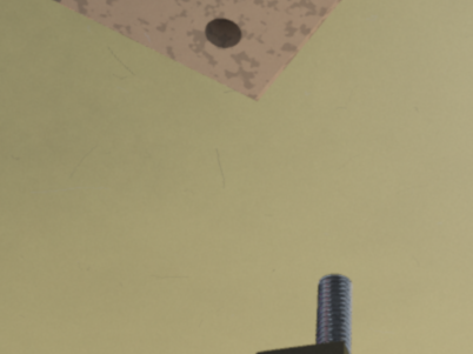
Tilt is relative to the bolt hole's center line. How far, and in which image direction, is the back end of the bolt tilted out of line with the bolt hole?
3° to the left

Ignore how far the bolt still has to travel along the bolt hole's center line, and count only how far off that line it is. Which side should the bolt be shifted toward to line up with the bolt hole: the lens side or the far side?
the lens side

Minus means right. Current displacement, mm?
-20.7 mm

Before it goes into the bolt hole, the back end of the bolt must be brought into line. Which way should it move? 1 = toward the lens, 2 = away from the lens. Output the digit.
2

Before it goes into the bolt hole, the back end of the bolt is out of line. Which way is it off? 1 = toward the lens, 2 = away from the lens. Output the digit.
1

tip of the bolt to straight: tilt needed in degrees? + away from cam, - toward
-3°
